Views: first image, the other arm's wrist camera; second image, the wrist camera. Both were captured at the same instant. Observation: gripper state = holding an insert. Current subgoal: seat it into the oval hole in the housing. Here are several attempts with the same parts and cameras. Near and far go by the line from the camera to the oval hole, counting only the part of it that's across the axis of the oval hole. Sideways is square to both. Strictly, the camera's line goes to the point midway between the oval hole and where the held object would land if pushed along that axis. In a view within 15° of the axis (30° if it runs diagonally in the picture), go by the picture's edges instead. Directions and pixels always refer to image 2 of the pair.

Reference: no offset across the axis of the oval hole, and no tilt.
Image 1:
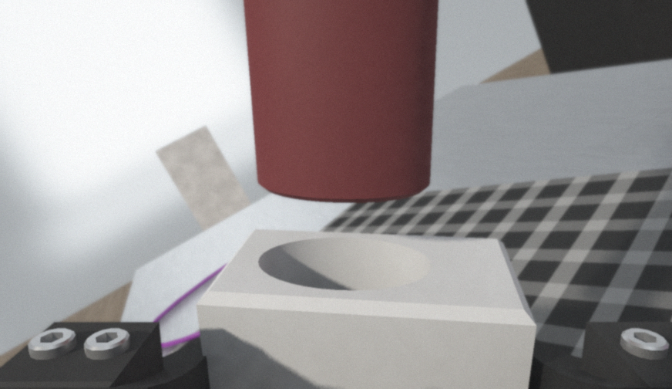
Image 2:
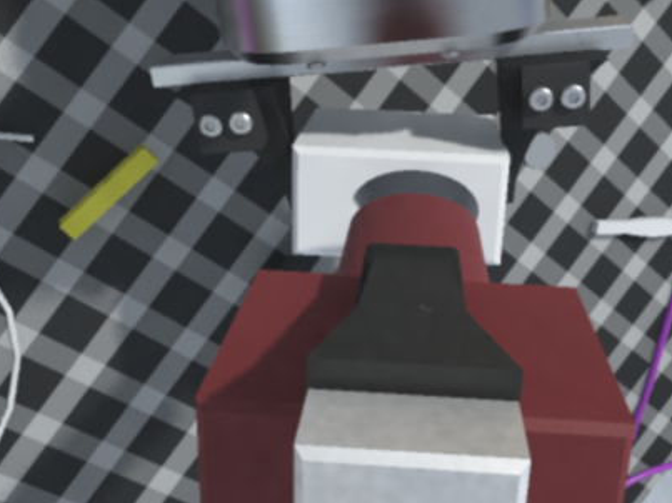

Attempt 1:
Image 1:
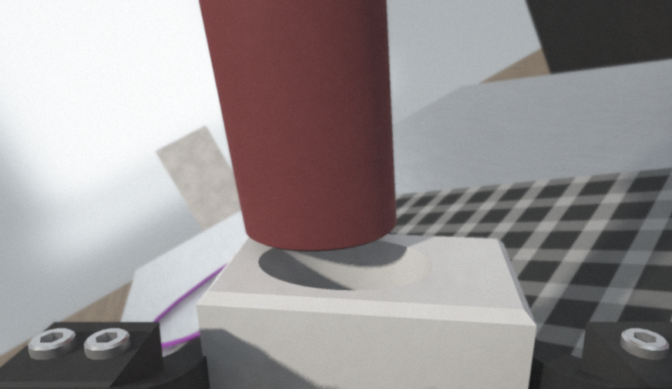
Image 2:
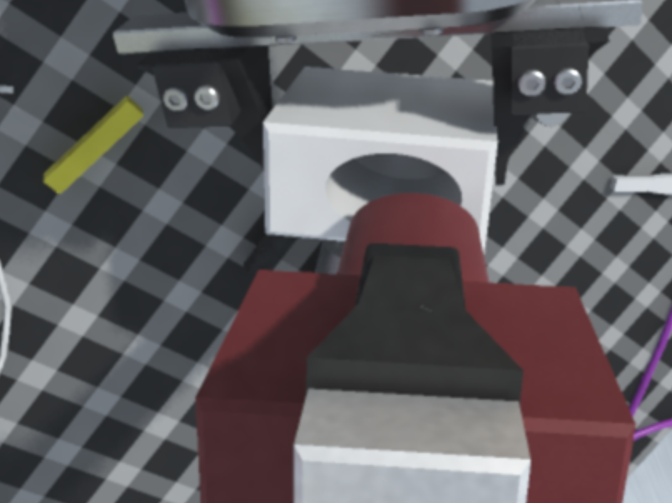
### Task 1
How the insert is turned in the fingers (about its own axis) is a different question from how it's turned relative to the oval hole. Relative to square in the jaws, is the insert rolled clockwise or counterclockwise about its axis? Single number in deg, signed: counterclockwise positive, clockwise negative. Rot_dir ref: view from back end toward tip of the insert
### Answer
0
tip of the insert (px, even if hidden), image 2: (414, 229)
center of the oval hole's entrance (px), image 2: (393, 194)

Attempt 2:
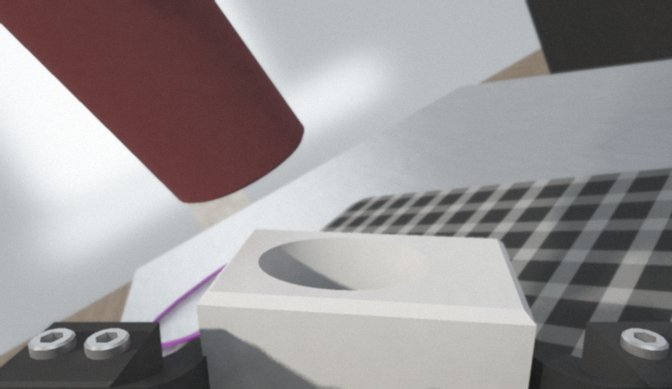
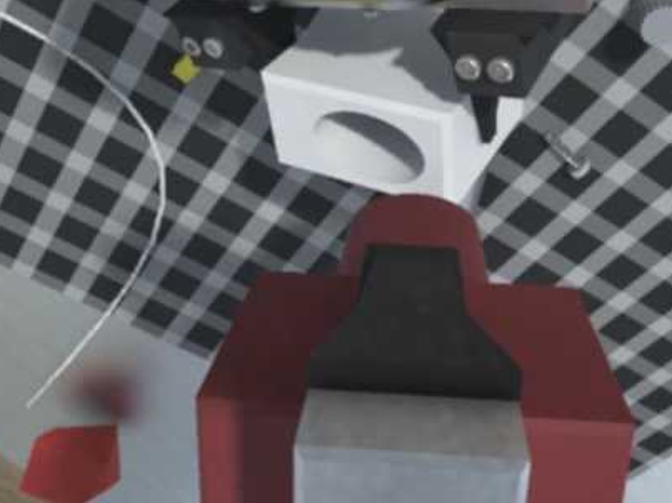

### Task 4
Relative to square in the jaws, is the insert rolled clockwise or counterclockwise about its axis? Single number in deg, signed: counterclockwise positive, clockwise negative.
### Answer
0
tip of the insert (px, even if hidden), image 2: (414, 229)
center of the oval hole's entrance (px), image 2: (367, 148)

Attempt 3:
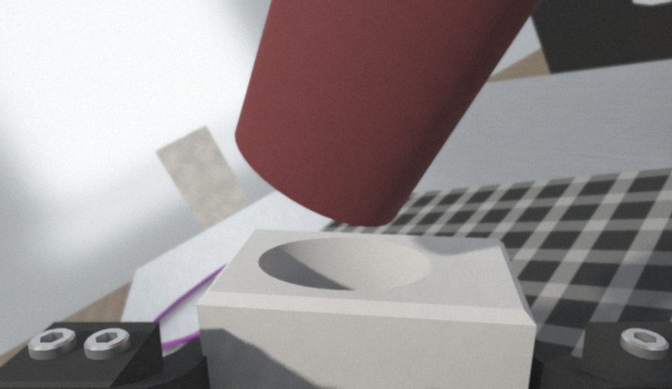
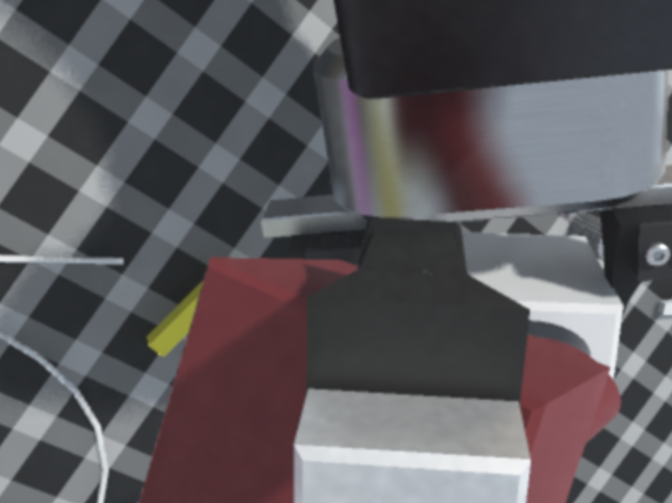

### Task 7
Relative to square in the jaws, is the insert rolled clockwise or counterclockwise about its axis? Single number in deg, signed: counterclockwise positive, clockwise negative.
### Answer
-6
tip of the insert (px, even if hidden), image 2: (555, 381)
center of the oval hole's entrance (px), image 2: (526, 356)

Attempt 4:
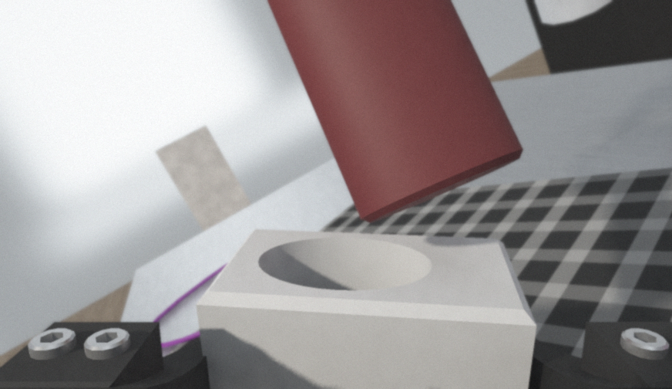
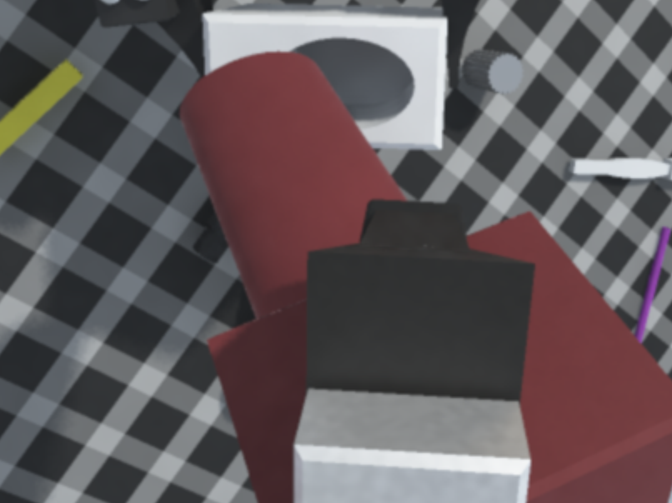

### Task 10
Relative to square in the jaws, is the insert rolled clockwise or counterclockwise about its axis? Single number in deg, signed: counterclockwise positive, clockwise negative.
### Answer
19
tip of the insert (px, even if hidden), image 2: (250, 93)
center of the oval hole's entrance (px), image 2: (342, 84)

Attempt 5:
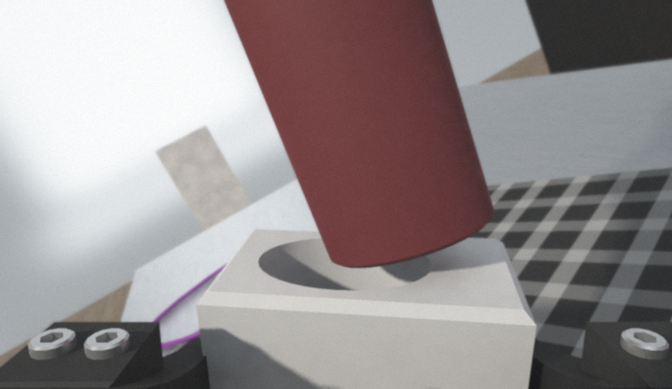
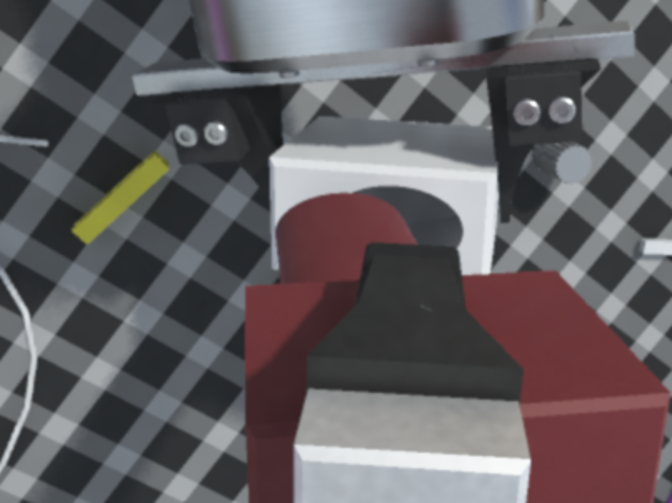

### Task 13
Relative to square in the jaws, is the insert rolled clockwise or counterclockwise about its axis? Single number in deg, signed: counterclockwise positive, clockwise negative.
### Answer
1
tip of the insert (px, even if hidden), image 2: (340, 229)
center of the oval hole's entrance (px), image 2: (395, 227)
